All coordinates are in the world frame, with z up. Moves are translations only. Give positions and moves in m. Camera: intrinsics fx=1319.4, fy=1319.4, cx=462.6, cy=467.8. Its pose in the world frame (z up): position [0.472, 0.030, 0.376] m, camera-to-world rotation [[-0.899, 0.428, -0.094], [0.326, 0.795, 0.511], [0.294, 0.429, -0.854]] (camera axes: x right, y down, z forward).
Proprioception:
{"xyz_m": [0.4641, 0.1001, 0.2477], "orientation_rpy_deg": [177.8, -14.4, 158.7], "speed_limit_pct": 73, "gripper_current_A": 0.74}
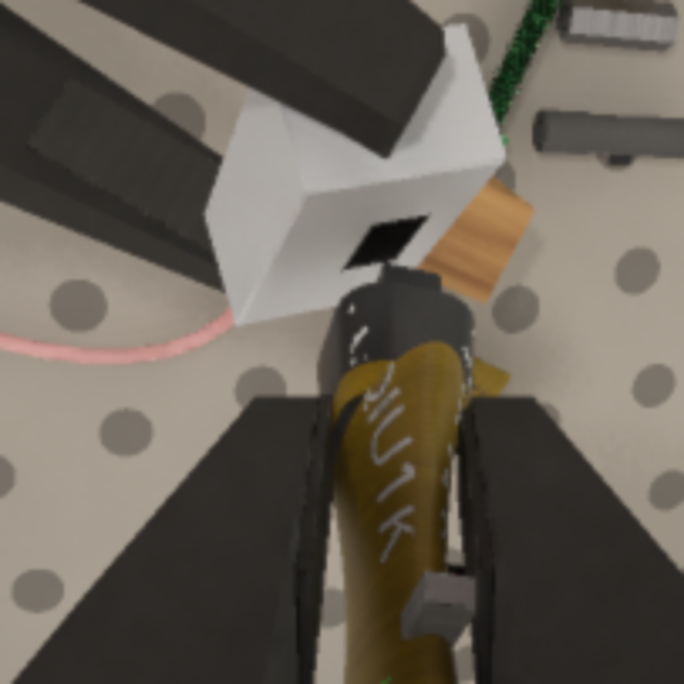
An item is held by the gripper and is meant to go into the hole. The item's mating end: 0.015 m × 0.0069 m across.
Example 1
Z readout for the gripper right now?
0.2477
